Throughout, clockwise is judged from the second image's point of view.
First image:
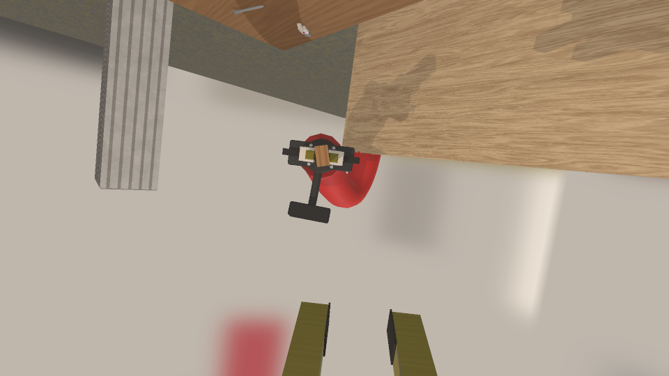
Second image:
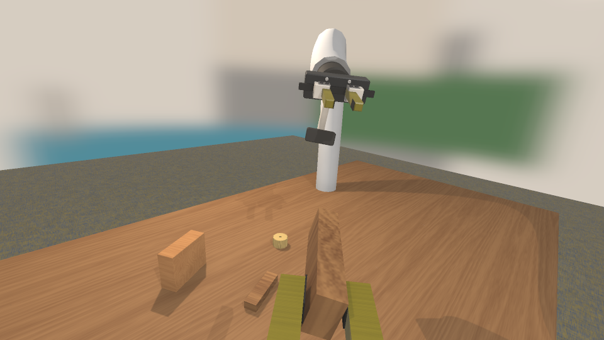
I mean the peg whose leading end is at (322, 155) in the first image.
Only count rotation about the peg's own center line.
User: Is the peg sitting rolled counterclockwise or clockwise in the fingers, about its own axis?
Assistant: Clockwise

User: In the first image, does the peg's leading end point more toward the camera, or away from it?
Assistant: Toward

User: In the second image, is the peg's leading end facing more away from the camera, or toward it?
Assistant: Away

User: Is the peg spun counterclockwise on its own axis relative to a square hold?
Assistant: No
